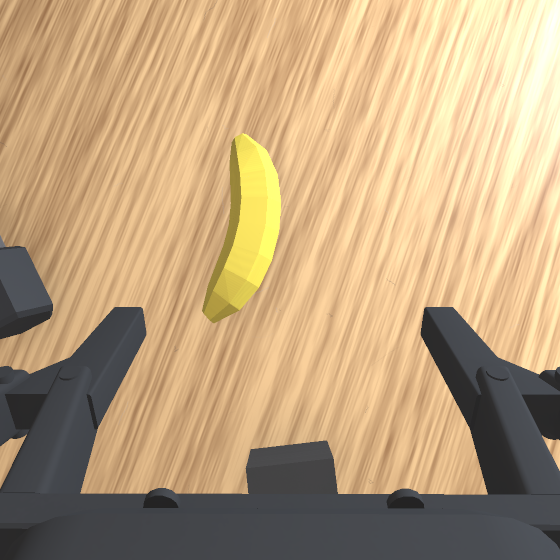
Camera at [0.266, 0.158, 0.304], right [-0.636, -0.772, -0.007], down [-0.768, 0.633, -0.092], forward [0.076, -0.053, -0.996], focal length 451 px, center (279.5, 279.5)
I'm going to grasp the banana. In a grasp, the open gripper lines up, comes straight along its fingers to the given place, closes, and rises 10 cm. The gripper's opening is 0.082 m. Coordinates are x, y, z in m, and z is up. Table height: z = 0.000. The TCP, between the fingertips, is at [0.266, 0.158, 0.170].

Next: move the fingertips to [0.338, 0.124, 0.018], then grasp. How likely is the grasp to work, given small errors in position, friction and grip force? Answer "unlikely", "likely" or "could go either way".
could go either way

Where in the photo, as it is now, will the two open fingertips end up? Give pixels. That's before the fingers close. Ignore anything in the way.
[190, 201] and [316, 201]

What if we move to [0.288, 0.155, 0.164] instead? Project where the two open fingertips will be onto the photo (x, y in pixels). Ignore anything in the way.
[113, 258] and [375, 258]
